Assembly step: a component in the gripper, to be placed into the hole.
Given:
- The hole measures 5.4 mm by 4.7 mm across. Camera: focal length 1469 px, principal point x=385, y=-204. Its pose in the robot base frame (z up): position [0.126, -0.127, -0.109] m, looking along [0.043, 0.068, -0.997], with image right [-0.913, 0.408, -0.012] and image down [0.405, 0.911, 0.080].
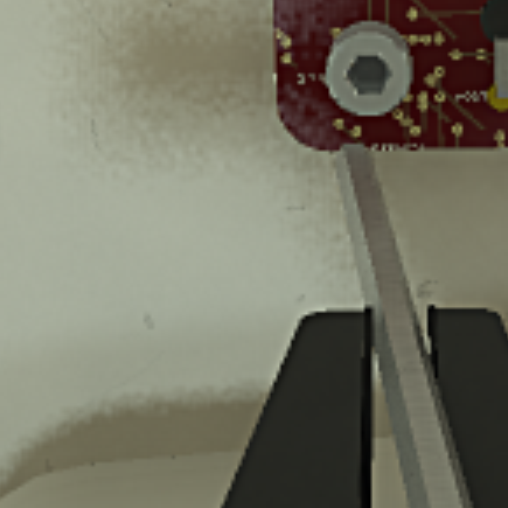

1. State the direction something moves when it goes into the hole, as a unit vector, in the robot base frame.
[0.00, 0.00, -1.00]
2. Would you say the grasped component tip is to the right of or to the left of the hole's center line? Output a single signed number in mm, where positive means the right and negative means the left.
-1.0
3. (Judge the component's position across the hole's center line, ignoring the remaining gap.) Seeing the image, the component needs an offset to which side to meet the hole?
The right
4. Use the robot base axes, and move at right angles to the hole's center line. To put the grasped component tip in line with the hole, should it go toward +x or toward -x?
-x
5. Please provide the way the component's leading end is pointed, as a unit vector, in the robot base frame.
[0.09, -0.12, -0.99]
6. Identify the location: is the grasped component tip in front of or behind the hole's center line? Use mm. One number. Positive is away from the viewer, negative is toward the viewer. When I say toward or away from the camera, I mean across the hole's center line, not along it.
8.2
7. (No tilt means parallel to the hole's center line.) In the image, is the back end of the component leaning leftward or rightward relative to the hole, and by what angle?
Rightward, 8°
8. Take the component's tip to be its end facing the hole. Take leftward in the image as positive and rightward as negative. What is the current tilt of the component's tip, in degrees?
8°
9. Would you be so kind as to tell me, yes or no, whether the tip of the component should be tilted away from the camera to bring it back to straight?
Yes
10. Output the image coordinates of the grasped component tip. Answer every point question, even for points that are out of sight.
x=352, y=158
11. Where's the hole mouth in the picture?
x=368, y=75
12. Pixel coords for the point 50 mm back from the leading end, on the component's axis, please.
x=411, y=390
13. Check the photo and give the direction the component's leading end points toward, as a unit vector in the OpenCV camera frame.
[-0.12, -0.15, 0.98]
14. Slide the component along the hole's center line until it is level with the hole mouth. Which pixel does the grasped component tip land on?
x=354, y=140
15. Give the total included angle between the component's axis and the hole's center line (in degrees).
9°
